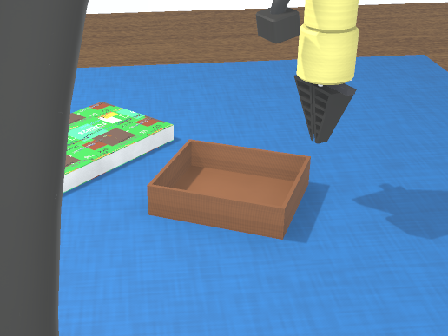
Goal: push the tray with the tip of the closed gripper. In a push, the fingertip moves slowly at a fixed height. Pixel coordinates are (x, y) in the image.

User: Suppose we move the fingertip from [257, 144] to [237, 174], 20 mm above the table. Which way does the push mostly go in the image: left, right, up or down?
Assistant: down

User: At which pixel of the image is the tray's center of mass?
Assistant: [231, 190]

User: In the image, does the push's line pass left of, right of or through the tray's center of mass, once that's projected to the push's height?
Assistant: Through it

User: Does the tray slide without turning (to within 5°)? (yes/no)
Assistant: yes
